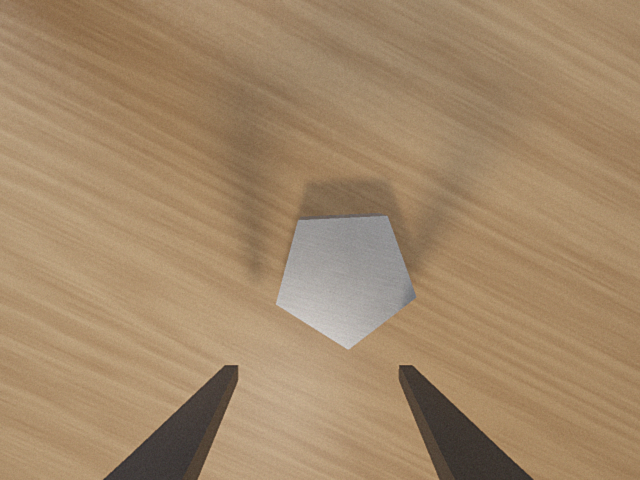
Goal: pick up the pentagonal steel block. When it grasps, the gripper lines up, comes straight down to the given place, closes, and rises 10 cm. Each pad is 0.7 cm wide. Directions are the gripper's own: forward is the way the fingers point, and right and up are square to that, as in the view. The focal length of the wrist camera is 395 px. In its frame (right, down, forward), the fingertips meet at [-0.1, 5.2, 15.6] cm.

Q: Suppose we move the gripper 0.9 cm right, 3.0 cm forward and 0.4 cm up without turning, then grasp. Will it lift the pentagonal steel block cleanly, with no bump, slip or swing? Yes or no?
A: No

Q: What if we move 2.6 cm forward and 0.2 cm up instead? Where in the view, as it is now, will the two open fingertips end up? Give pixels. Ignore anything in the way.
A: [250, 342] and [387, 342]

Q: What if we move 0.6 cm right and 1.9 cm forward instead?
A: [260, 352] and [403, 352]

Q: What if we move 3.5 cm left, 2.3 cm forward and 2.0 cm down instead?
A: [173, 390] and [310, 390]

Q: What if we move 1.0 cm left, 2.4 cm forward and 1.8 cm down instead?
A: [227, 384] and [365, 384]

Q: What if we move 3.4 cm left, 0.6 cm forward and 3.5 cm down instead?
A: [161, 444] and [311, 443]

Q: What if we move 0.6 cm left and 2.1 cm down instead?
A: [224, 422] and [382, 422]
